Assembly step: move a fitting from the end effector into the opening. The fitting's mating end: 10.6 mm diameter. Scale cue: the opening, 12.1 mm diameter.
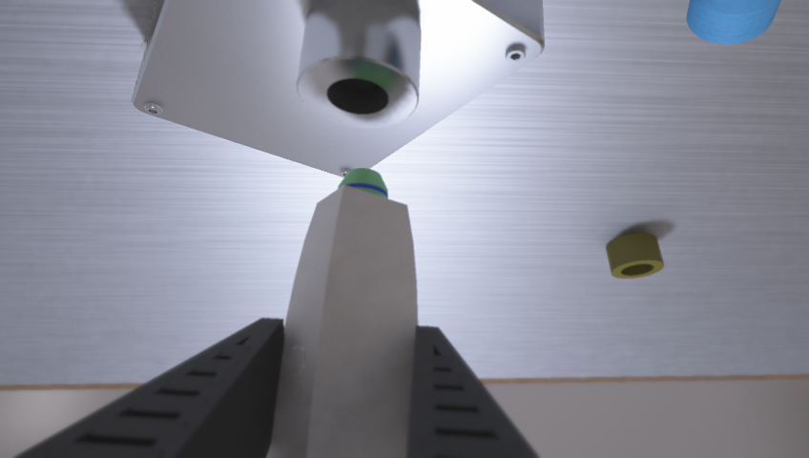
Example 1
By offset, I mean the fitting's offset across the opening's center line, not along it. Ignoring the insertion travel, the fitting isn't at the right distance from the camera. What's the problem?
It's too far from the camera.
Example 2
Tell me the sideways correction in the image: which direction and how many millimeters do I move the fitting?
Left, 2.8 mm
